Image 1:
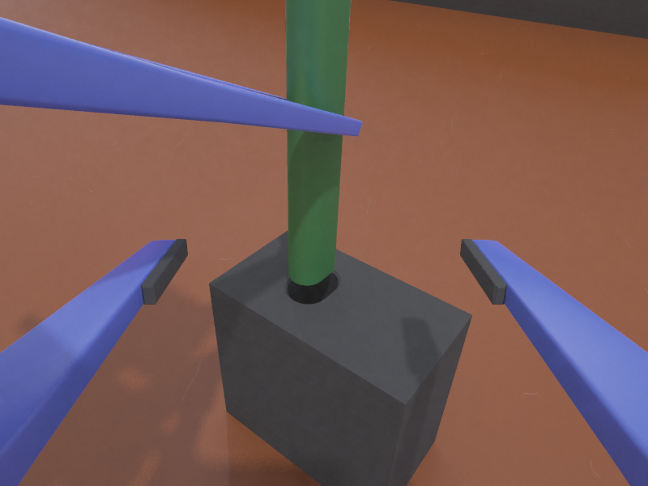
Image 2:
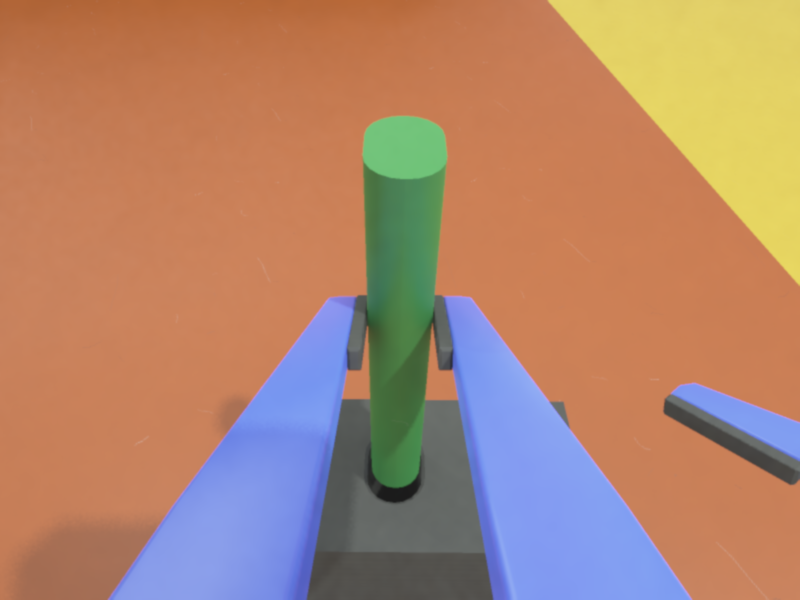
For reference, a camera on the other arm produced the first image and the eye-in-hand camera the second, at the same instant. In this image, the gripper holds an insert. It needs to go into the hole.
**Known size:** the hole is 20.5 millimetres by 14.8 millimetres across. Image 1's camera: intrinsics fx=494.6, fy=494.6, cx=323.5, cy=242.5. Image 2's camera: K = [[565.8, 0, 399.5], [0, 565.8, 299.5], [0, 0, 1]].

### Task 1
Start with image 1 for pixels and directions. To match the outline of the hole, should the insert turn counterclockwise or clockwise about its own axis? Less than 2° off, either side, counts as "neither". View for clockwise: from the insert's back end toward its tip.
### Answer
neither
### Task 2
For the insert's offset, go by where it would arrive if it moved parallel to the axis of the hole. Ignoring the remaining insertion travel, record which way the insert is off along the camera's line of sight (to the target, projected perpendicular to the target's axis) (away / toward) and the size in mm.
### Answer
Toward, 1 mm
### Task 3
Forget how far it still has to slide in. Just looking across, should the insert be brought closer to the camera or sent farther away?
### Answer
farther away
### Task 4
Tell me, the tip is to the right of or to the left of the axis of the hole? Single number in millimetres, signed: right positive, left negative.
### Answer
-1
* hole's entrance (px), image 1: (313, 283)
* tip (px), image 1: (312, 269)
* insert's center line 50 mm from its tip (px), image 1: (315, 133)
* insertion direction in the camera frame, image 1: [-0.04, 0.80, 0.60]
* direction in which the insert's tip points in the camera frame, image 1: [-0.03, 0.80, 0.60]
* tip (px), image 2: (395, 455)
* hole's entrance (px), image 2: (394, 465)
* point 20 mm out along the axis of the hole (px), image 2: (395, 425)
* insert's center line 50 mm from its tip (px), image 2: (399, 328)
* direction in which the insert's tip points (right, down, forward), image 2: [-0.02, 0.70, 0.71]
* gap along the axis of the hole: 7 mm
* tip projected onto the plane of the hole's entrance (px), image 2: (395, 469)
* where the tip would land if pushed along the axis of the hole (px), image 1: (311, 285)
